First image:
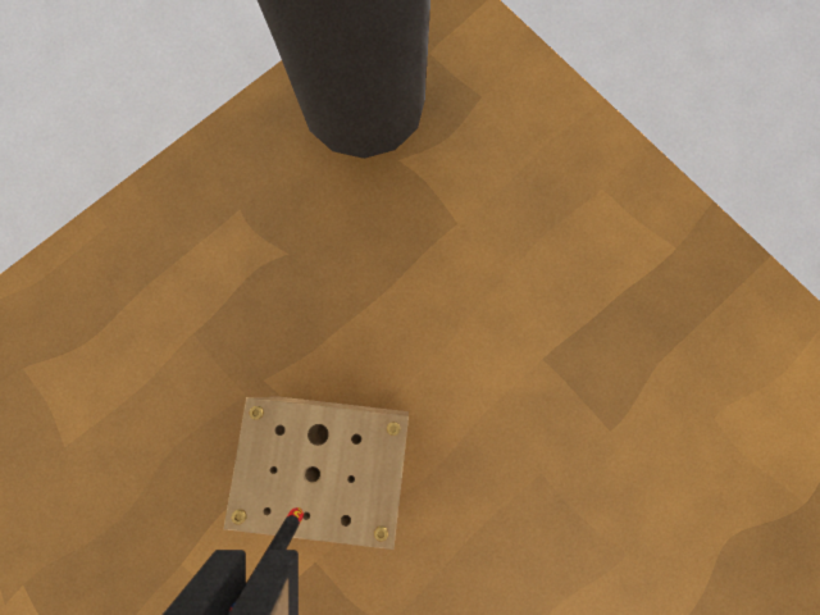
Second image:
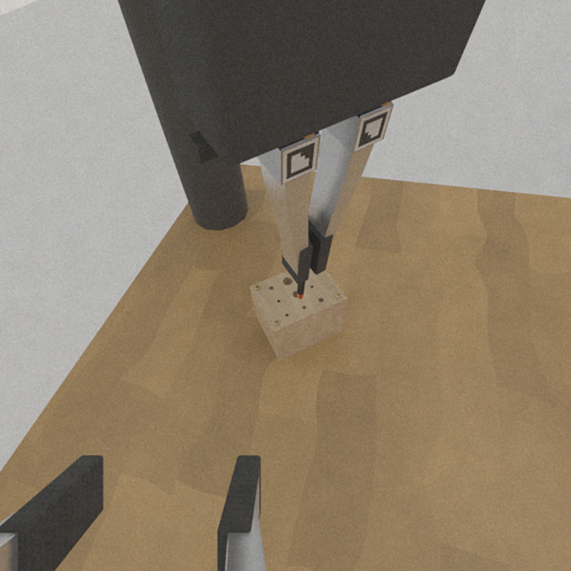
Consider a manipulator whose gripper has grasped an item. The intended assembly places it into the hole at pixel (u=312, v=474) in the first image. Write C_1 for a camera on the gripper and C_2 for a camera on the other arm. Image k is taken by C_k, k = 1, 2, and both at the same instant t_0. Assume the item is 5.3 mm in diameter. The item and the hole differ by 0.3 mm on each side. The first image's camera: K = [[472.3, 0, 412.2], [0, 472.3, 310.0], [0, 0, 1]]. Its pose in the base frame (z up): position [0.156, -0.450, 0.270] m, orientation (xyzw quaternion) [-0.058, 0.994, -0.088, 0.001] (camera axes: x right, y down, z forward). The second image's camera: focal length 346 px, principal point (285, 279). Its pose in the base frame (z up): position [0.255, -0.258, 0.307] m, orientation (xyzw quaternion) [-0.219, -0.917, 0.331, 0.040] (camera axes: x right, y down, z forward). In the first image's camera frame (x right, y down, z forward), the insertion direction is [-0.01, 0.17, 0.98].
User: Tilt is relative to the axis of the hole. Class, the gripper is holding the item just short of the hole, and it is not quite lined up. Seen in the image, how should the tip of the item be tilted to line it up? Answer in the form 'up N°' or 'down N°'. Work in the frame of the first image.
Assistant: down 10°
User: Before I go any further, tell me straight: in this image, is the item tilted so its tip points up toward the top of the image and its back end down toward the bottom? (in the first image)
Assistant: Yes
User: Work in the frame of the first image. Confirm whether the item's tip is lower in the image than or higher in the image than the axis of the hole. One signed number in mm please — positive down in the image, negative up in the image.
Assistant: 11.3
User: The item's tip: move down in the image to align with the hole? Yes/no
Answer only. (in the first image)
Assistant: No
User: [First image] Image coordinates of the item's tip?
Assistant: (298, 511)
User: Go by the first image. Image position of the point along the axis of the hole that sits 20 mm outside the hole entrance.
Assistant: (300, 484)
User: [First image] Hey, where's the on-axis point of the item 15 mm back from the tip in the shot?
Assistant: (287, 530)
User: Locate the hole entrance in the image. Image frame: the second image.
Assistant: (295, 293)
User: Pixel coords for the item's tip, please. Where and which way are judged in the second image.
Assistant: (299, 297)
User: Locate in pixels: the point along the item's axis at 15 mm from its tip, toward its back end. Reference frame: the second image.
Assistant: (300, 288)
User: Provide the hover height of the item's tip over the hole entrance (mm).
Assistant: 9.9
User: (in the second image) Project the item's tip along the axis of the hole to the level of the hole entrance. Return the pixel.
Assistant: (300, 304)
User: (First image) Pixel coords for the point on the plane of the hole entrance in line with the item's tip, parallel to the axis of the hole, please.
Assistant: (304, 505)
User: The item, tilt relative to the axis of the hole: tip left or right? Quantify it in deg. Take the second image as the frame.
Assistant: 5° left
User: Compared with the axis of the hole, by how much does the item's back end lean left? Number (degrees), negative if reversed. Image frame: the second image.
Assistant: -5
